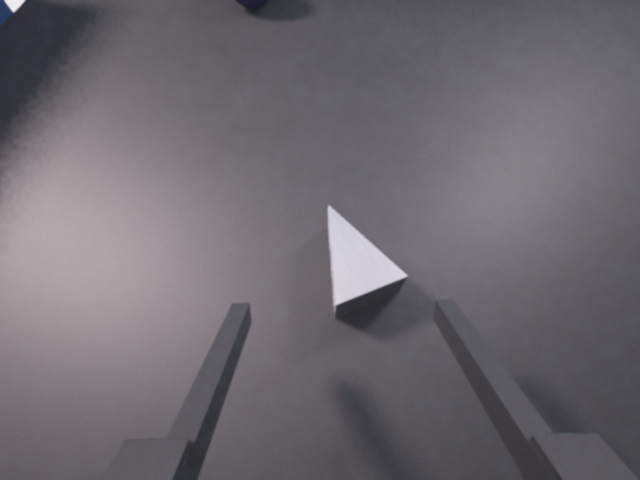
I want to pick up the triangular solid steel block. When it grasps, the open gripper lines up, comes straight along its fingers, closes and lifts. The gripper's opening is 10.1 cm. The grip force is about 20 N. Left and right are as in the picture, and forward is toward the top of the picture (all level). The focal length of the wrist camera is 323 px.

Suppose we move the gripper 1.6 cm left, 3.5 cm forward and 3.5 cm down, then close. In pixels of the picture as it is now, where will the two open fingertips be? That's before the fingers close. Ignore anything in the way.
(243, 277) and (387, 274)

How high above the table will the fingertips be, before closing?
1.8 cm

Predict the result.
A finger hits the triangular solid steel block on the way in.
